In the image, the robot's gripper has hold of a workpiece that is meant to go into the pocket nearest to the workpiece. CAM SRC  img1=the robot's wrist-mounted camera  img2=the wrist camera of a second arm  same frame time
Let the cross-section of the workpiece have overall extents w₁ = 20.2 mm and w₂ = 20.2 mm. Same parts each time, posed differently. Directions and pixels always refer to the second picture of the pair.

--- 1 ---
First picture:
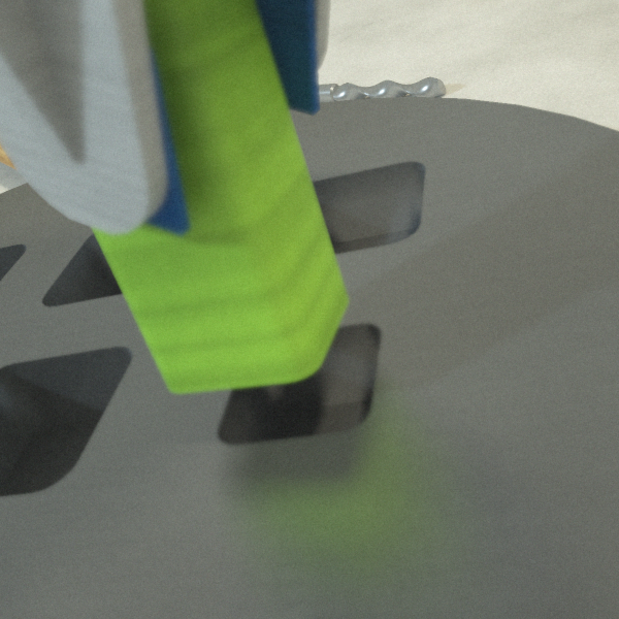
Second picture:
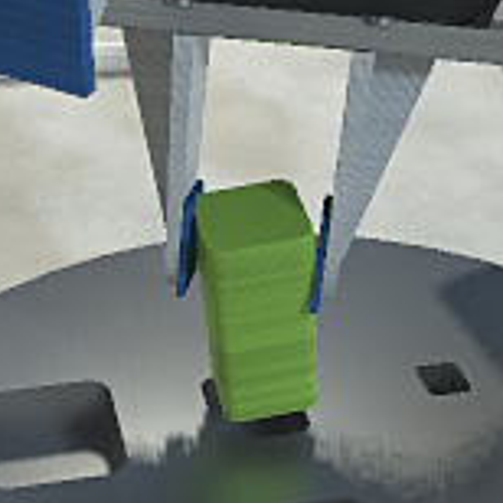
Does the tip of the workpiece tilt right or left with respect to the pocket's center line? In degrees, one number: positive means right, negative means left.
7
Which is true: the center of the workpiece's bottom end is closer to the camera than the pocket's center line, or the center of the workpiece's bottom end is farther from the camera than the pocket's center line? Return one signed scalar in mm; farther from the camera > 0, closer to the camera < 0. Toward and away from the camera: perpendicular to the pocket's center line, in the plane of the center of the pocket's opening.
-2
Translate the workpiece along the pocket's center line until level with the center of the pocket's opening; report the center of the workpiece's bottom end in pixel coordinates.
(260, 411)
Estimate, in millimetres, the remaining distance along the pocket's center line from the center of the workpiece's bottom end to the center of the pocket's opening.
8 mm

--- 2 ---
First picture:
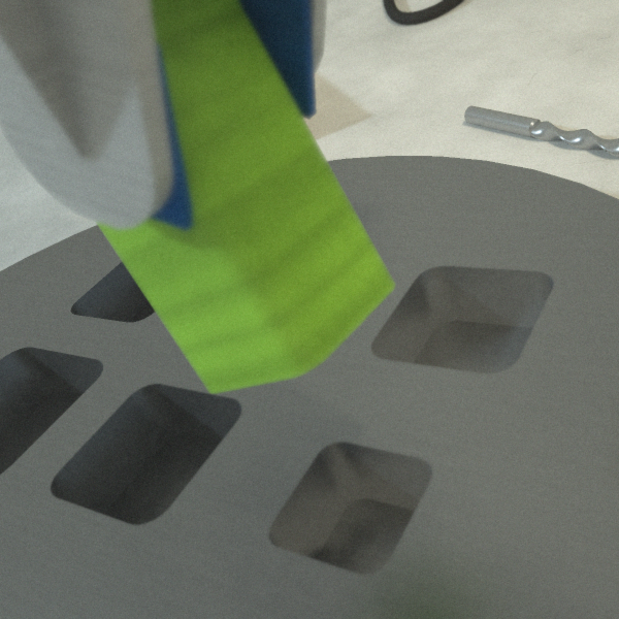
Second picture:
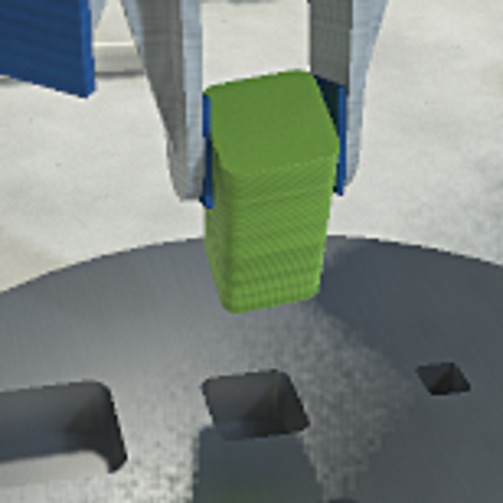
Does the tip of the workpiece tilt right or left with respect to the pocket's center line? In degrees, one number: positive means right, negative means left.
1
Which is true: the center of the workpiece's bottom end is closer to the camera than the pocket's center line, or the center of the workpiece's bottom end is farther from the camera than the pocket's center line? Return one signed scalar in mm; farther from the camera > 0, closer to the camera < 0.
5
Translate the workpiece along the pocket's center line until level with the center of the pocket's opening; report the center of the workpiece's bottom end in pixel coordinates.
(249, 389)
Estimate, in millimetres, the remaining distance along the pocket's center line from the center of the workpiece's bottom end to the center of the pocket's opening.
34 mm

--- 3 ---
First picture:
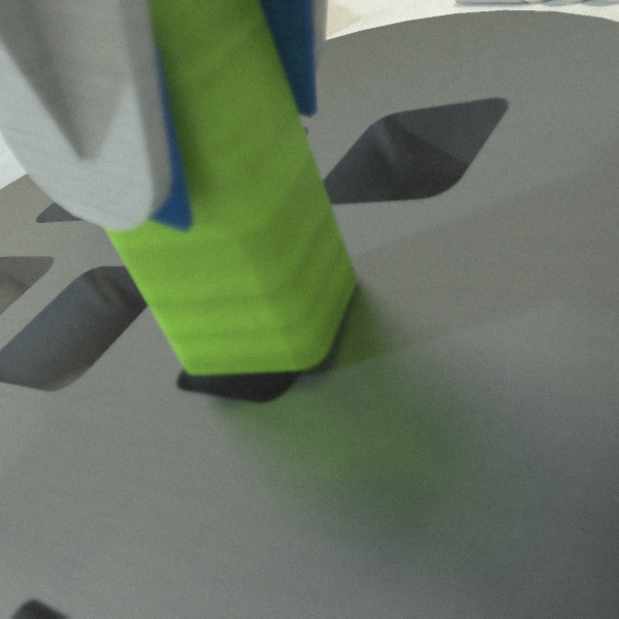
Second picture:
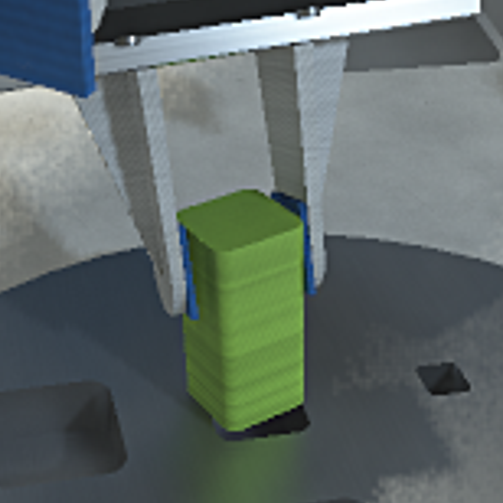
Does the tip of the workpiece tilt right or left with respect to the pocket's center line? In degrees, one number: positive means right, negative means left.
6
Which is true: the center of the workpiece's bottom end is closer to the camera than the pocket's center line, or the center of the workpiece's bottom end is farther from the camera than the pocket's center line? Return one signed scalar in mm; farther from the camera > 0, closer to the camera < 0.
1
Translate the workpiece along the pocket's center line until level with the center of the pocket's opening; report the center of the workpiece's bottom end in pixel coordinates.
(244, 400)
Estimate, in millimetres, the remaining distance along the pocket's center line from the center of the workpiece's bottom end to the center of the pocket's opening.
2 mm

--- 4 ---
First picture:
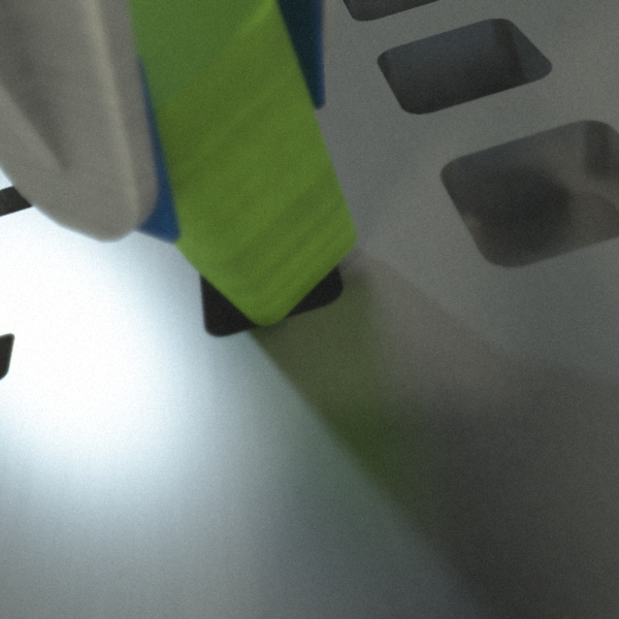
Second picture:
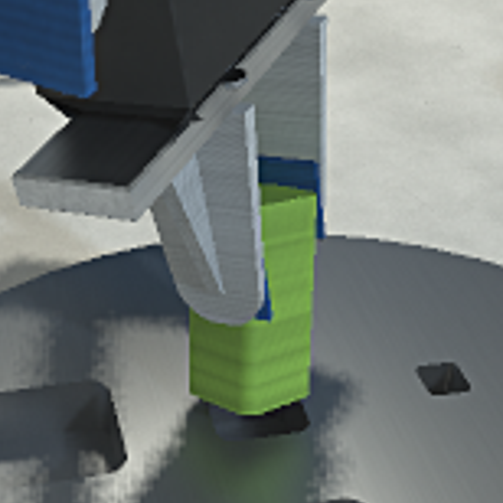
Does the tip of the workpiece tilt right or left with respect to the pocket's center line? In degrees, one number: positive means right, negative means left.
4
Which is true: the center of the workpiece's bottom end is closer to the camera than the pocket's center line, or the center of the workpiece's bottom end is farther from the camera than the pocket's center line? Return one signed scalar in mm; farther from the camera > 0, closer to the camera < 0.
-1
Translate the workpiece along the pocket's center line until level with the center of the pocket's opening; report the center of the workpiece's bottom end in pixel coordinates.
(246, 407)
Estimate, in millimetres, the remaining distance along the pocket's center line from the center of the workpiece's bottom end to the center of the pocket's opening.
5 mm

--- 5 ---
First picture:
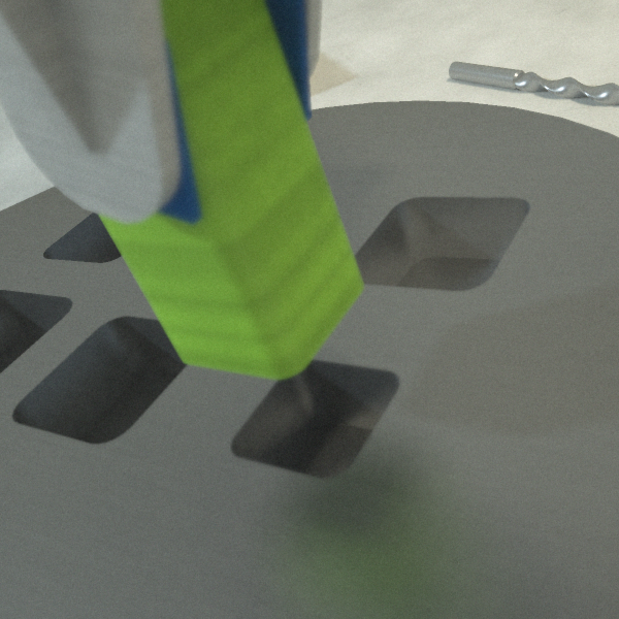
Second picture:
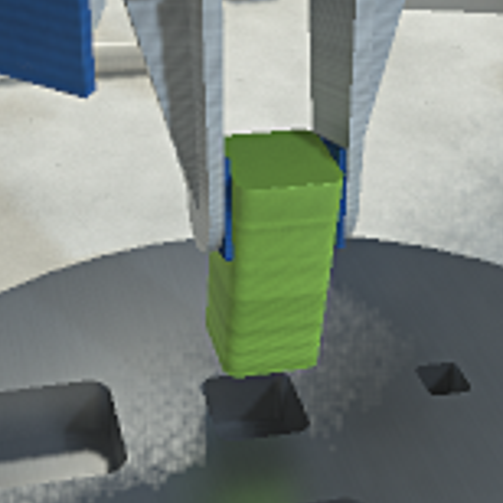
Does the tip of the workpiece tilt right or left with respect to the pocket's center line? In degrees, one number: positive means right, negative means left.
0
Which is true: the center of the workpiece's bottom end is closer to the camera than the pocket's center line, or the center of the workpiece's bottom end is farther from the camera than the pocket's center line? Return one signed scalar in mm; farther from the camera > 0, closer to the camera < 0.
0
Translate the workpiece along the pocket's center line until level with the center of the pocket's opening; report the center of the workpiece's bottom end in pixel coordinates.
(254, 404)
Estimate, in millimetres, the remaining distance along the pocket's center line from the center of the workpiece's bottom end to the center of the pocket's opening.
18 mm

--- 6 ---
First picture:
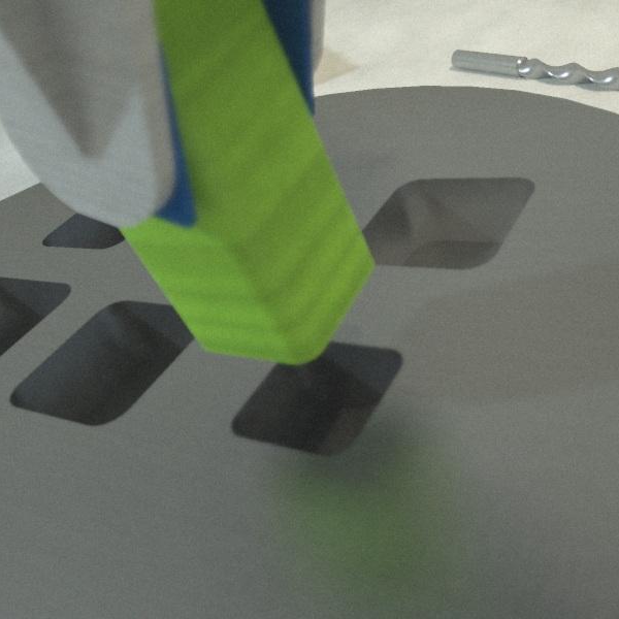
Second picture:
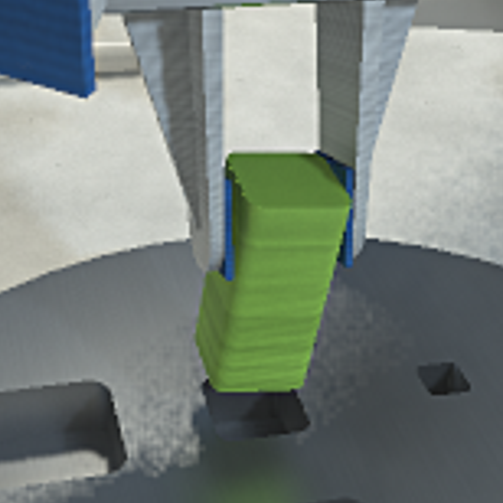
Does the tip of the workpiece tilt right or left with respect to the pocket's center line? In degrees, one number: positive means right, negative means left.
-6
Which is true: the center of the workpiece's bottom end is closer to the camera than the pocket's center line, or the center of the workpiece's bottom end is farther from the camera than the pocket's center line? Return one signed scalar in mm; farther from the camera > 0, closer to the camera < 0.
-2
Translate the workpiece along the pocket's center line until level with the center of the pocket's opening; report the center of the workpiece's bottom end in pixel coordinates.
(243, 408)
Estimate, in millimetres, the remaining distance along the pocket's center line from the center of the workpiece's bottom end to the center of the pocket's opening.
14 mm
